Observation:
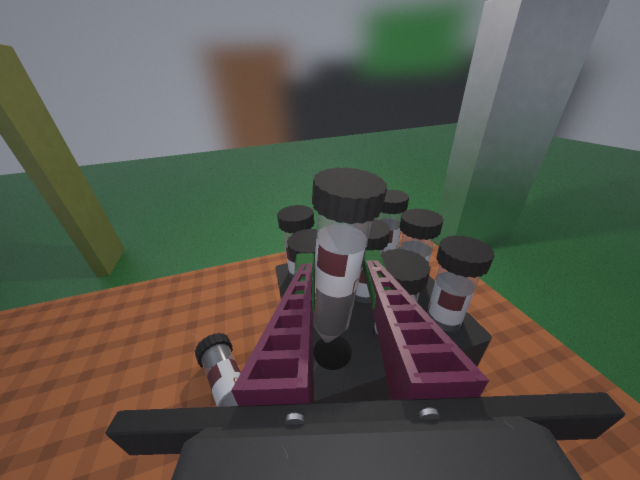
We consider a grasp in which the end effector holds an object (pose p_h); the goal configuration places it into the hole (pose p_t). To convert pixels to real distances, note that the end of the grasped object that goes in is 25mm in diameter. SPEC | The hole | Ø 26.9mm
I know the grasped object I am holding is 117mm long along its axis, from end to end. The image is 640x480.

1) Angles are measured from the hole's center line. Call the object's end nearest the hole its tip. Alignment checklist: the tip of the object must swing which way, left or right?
right
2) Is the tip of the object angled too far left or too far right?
Too far left
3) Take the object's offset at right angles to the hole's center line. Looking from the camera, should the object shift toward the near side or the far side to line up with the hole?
Near side
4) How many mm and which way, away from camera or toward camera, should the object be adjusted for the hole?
4.8 mm toward the camera.
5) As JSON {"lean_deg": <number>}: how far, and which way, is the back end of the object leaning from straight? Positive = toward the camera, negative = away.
{"lean_deg": 4}
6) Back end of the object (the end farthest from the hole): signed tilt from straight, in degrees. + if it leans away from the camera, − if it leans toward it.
-4°
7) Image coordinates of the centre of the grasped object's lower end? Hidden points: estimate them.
(327, 338)
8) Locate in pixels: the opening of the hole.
(332, 351)
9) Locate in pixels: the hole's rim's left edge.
(313, 351)
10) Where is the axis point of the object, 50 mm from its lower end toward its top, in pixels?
(334, 289)
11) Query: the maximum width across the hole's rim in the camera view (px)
39 px
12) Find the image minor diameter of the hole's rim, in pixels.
35 px
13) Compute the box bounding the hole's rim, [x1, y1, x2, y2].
[313, 335, 351, 369]
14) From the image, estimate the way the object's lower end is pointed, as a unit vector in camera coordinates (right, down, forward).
[-0.06, 0.80, 0.60]
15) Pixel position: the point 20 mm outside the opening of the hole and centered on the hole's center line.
(332, 332)
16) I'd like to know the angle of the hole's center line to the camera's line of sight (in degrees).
34°
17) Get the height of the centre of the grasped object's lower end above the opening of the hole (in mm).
7.7 mm
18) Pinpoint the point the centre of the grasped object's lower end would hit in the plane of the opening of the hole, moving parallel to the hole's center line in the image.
(327, 345)
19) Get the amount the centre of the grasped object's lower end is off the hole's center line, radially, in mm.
5.8 mm
